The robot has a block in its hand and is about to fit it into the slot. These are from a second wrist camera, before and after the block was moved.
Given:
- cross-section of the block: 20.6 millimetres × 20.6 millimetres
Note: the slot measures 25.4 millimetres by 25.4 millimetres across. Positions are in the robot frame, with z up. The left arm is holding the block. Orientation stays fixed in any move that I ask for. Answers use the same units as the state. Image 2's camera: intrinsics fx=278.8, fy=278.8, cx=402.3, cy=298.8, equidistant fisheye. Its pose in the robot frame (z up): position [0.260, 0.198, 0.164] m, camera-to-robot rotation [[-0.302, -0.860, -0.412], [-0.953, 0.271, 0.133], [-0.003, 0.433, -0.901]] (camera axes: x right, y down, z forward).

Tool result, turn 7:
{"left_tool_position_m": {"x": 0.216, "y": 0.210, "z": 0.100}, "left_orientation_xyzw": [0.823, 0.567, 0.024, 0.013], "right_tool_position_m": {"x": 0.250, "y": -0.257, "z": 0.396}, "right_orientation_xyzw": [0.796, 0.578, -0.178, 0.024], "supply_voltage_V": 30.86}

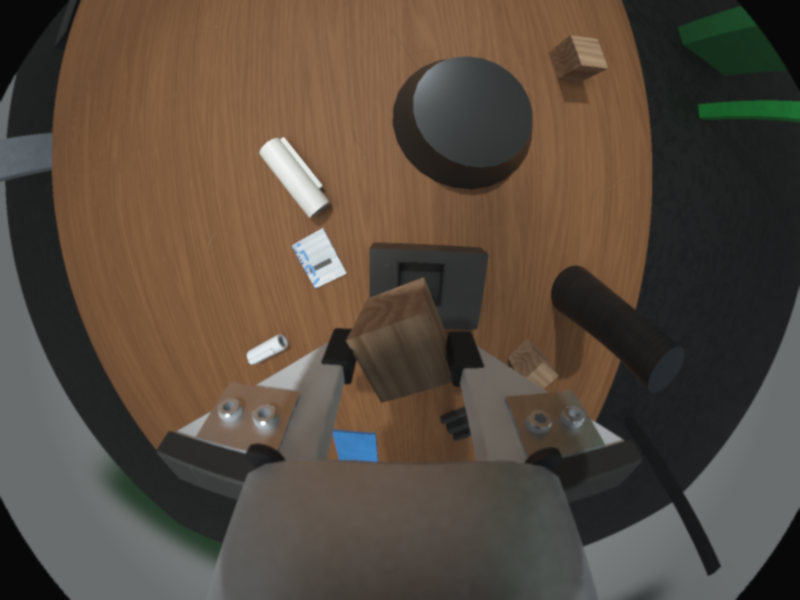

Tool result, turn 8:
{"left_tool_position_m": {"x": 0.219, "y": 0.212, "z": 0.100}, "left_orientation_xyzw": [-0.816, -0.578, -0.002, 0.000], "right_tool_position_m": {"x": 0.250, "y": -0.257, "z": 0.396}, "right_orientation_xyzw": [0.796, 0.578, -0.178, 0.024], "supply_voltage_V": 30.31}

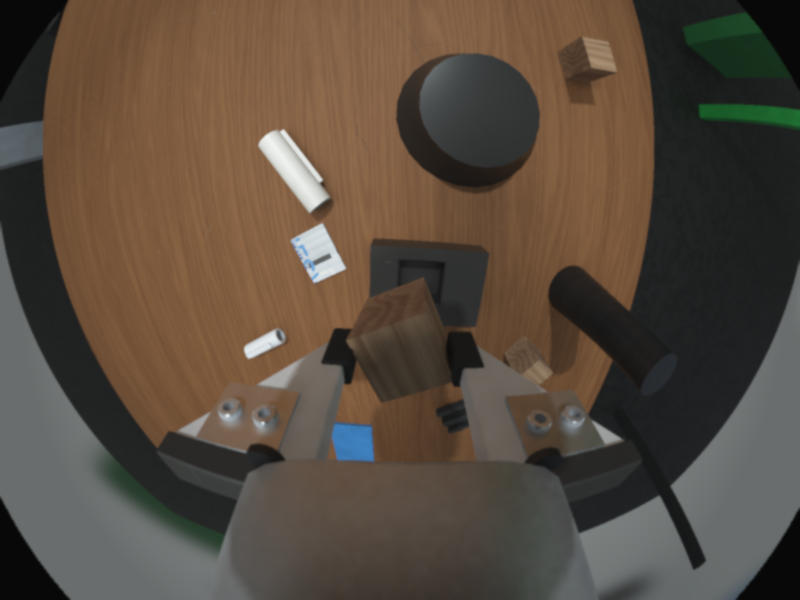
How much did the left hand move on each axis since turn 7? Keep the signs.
{"x": 0.003, "y": 0.002, "z": 0.000}
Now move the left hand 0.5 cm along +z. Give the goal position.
{"x": 0.219, "y": 0.212, "z": 0.105}
